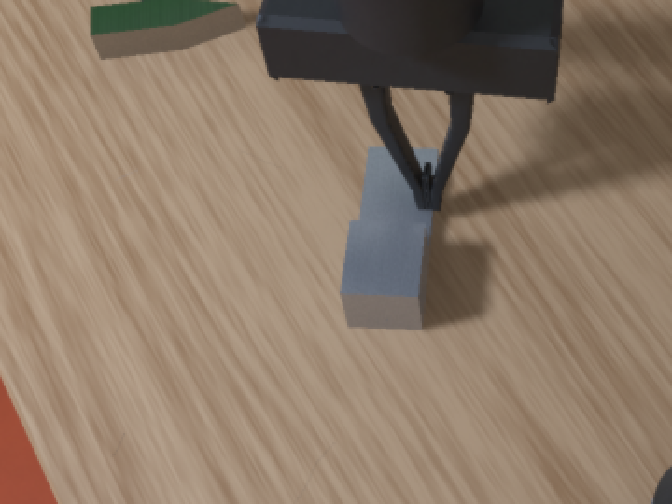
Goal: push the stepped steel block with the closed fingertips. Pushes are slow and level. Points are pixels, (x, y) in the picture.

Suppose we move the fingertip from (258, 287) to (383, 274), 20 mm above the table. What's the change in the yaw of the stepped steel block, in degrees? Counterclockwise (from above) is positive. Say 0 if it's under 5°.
21
